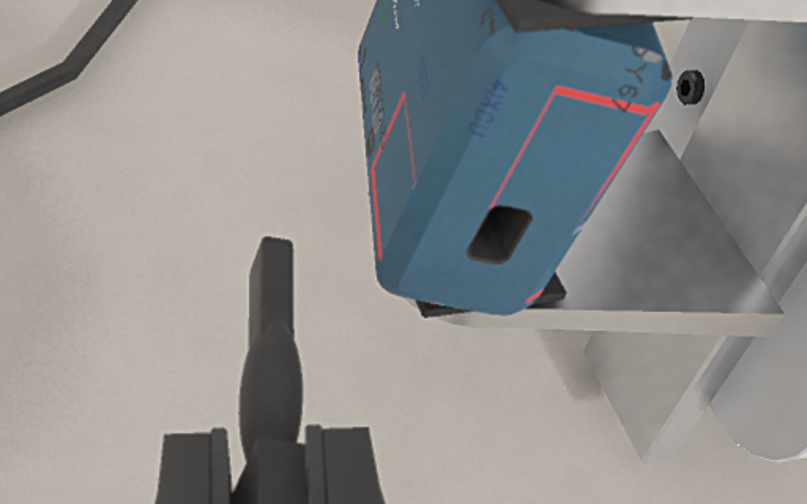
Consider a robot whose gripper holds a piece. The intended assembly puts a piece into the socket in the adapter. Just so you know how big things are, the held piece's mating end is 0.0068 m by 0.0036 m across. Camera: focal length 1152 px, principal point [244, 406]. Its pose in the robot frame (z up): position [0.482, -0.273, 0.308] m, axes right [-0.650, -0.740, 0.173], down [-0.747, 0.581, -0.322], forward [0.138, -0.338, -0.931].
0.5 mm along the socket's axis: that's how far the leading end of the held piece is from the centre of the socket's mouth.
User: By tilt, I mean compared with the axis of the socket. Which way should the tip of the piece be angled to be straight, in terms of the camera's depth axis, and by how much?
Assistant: Away from the camera, 6°

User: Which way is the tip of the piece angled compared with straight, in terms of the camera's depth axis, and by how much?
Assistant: Toward the camera, 6°

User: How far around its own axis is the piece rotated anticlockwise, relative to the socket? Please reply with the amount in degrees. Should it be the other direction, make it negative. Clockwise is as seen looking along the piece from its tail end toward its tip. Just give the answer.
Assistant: 1

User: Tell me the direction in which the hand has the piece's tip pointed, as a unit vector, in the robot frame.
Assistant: [0.69, -0.68, -0.24]

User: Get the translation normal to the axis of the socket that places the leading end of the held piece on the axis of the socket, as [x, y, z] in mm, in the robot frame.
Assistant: [-15.3, -18.5, 7.2]

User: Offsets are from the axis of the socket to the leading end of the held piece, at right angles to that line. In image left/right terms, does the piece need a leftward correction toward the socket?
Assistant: No

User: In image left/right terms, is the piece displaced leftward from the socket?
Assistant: Yes

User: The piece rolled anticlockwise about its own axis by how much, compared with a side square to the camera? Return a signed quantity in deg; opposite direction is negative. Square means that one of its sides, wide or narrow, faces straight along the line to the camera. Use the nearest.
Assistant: -14

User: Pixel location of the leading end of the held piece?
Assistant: [271, 256]

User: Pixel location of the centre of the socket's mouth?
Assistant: [498, 235]

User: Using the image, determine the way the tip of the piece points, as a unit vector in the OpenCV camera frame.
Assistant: [0.02, -0.84, 0.55]

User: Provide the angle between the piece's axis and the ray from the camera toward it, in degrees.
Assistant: 49°

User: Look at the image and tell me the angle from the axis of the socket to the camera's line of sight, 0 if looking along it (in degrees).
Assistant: 43°

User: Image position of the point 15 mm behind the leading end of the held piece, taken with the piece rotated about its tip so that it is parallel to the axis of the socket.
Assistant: [271, 356]

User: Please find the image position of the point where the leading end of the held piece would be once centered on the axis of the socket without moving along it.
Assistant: [499, 238]

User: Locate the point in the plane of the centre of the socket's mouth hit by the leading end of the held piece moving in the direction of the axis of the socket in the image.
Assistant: [271, 253]

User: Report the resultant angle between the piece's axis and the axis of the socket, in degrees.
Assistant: 6°
